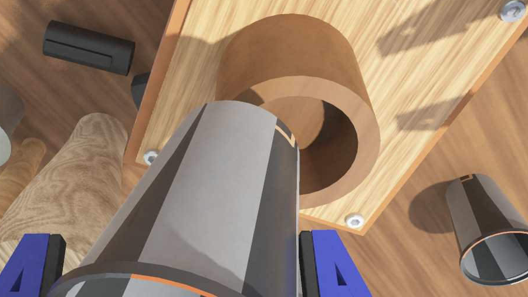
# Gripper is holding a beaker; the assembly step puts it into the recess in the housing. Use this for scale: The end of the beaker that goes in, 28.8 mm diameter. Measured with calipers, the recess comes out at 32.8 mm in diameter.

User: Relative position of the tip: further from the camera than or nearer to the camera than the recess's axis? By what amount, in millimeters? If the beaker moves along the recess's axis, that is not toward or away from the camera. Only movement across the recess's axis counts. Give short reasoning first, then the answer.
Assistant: Tip at (236, 152), recess at (294, 149)
Gap along the axis ≈ 13.6 mm
Pushed straight in, it lands at (238, 118)
Its miss has a component of 32.9 px nearer to the camera
Scale that way ≈ 3.15 px/mm
Offset = 32.9 / 3.15 = 10.4 mm
Final answer: nearer, 10.4 mm
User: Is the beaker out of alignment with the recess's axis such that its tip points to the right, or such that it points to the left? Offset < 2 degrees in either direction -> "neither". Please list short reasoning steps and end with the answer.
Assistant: Tip at (236, 152)
30 mm back along its center line: (202, 256)
If it were straight, that would be at (232, 254)
The difference has a component of 30.3 px to the left
At about 5.4 px/mm, that's 30.3 / 5.4 = 5.6 mm
Its rear end leans asin(5.6 / 30) = 11° that way, so its tip points to the right
Final answer: right
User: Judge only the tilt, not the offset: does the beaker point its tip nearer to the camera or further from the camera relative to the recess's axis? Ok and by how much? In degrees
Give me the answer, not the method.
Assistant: nearer, 2 degrees
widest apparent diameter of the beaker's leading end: 125 px
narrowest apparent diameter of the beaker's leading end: 93 px
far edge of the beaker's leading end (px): (240, 196)
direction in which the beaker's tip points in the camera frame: [0.22, -0.61, 0.76]
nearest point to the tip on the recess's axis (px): (297, 184)
